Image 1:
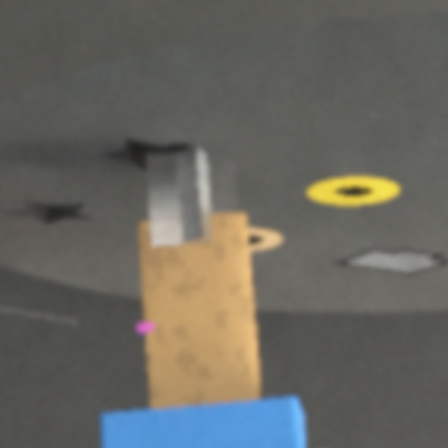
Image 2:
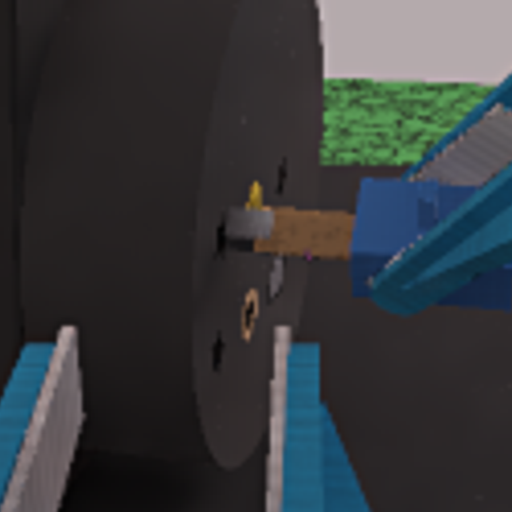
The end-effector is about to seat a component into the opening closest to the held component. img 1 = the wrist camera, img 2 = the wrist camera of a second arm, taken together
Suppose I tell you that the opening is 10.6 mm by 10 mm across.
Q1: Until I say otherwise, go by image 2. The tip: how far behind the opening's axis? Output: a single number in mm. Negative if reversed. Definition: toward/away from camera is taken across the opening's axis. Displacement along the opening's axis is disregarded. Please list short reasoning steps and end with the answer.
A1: Image 2: tip at (228, 226), opening at (221, 238)
Image 1: tip at (187, 159), opening at (151, 154)
Let g be the gap along the axis, d the offset away from image 2's camera, and s the offset downward in image 2
s ≈ -2.5 mm
In image 2 it looks 1.0 mm out along the axis: 0.97 g + 0.25 d = 1.0
In image 1 it looks 3.5 mm across the axis (right is positive): 0.7 d - 0.72 s = 3.5
Solving: g = 0.4 mm, d = 2.4 mm
Answer: +2.4
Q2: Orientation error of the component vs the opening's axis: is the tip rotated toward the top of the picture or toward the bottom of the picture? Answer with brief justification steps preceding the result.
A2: Tip at (228, 226)
30 mm back along its center line: (379, 239)
If it were straight, that would be at (377, 244)
The difference has a component of 5.2 px toward the top of the picture
At about 5.19 px/mm, that's 5.2 / 5.19 = 1.0 mm
Its back end leans asin(1.0 / 30) = 2° that way, so its tip points toward the bottom of the picture
Answer: down
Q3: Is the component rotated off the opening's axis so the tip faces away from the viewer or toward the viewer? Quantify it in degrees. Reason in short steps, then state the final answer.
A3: If it were straight, the component would be seen about 76° from end-on
It's seen about 78° from end-on
Its back end leans 78 - 76 = 2° away from the viewer, so its tip points toward the viewer
Answer: 2° toward
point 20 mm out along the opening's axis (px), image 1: (154, 352)
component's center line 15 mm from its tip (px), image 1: (198, 306)
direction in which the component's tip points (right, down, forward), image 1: [-0.09, -0.99, 0.10]
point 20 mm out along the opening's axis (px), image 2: (321, 250)
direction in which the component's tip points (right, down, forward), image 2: [-0.99, -0.09, 0.13]
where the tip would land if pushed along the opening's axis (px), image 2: (226, 226)
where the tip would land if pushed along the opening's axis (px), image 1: (187, 155)
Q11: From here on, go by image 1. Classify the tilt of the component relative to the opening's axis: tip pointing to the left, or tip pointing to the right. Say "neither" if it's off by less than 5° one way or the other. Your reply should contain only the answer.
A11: neither
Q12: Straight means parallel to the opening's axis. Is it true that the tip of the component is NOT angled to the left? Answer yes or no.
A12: no
